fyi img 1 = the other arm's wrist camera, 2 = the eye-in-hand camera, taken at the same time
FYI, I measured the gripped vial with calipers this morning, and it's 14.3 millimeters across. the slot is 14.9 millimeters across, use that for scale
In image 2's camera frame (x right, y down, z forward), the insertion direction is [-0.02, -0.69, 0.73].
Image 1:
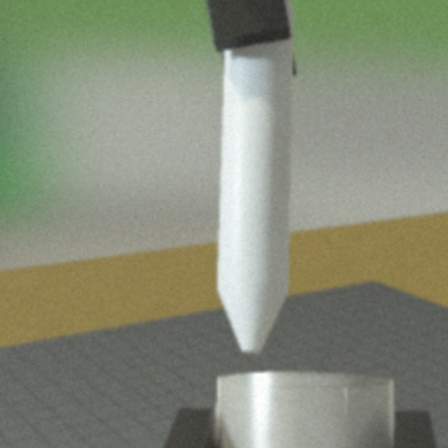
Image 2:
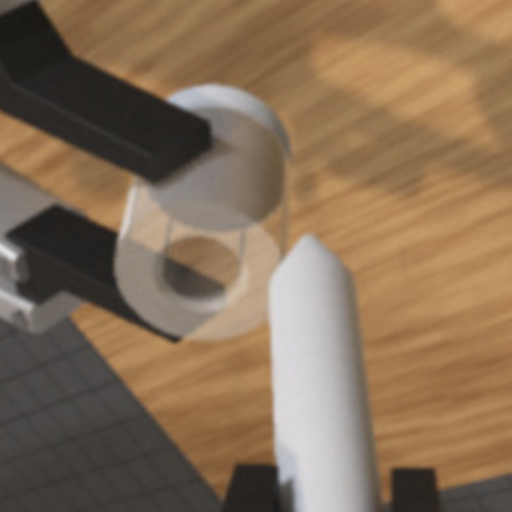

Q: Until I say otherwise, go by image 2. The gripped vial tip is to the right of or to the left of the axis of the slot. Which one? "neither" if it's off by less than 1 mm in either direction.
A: right

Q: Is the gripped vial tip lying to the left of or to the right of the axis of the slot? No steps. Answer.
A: right

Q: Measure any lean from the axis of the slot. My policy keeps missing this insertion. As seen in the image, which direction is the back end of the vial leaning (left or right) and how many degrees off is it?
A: Right, 3.8 degrees

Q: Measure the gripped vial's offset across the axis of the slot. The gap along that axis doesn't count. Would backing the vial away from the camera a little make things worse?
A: No

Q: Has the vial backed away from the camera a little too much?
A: No
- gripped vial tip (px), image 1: [251, 351]
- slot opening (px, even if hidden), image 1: [306, 381]
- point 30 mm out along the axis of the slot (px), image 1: [309, 217]
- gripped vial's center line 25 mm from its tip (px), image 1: [254, 232]
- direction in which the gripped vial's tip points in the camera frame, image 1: [-0.01, 0.99, -0.16]
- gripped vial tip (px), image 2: [309, 243]
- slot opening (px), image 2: [200, 274]
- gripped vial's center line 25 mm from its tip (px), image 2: [316, 335]
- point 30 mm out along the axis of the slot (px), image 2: [185, 383]
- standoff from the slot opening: 7.7 mm
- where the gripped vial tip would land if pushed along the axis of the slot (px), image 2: [310, 218]
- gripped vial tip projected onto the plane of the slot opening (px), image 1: [250, 389]

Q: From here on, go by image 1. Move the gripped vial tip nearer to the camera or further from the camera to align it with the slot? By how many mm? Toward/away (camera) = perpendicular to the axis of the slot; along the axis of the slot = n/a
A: 21.3 mm nearer

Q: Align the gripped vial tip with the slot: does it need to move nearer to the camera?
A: yes

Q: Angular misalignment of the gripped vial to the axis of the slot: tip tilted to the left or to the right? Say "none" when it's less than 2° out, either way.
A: none
